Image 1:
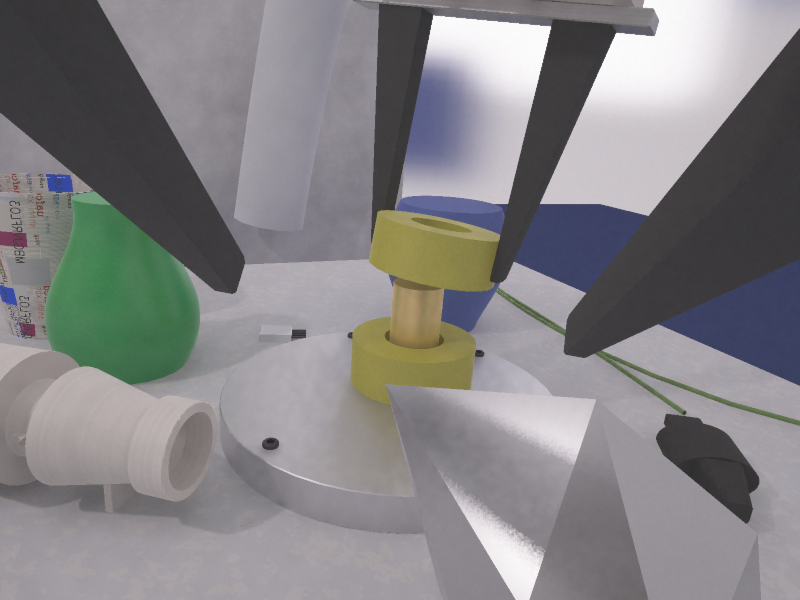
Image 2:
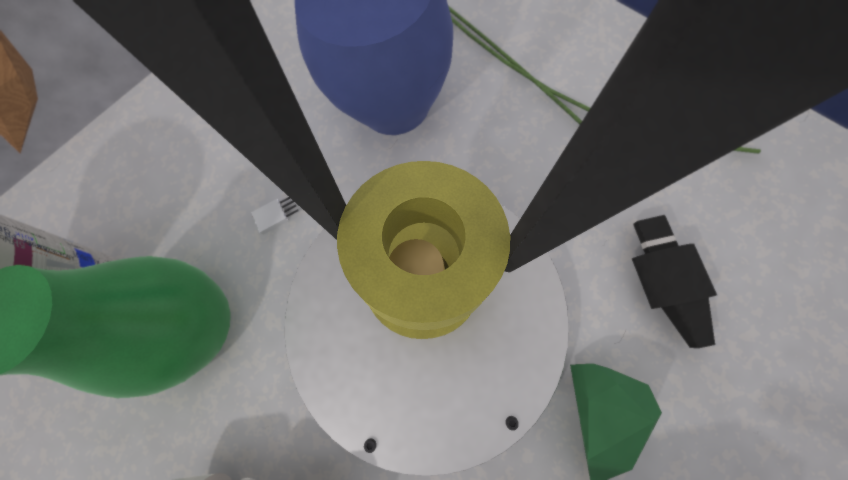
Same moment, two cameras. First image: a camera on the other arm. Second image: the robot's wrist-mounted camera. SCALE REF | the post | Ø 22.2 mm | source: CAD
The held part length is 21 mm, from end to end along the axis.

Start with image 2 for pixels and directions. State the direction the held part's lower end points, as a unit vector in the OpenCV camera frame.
[0.00, 0.35, 0.94]
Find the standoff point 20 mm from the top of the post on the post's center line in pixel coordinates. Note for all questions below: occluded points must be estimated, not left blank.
[407, 255]
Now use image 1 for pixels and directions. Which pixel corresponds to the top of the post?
[419, 282]
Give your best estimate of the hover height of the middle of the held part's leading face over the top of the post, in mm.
4.8 mm
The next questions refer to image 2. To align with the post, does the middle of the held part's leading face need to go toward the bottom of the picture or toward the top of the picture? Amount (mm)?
Down, 3.4 mm
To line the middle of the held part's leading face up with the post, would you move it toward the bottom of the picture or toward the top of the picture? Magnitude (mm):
Down, 3.4 mm
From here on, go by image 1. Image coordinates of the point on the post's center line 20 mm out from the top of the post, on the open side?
[423, 237]
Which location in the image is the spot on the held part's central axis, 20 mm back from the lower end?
[440, 227]
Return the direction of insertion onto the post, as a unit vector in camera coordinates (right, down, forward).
[-0.08, 0.95, 0.31]
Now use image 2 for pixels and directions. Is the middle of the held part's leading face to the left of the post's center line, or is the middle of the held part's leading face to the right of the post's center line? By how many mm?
Right, 3.9 mm
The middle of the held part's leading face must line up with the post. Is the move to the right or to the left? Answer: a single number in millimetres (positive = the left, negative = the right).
+3.9
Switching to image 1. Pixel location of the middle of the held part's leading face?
[431, 272]
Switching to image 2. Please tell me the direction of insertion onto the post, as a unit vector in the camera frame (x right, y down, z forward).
[0.10, 0.26, 0.96]
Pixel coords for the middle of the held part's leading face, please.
[423, 255]
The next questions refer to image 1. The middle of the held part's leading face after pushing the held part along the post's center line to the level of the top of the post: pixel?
[430, 282]
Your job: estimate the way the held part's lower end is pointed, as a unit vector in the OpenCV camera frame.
[-0.20, 0.95, 0.25]
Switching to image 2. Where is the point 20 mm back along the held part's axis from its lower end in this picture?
[423, 235]
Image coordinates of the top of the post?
[415, 266]
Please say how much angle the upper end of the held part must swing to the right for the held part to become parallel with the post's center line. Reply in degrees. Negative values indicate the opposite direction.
-5.5
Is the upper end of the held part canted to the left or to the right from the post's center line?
Right
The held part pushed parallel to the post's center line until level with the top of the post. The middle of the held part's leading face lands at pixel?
[425, 257]
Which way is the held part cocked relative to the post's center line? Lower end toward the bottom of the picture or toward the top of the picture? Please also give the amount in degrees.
Down, 5.2°
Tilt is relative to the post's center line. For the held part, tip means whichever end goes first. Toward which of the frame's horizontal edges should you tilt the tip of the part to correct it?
Toward the top edge
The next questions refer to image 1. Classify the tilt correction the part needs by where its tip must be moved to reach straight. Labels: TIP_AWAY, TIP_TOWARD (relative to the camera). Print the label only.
TIP_AWAY
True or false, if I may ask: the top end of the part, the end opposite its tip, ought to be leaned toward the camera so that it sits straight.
True
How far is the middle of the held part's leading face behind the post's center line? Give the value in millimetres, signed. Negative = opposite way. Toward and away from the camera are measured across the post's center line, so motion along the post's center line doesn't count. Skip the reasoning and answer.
+2.1
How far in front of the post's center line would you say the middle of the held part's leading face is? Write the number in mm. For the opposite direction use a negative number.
-2.1
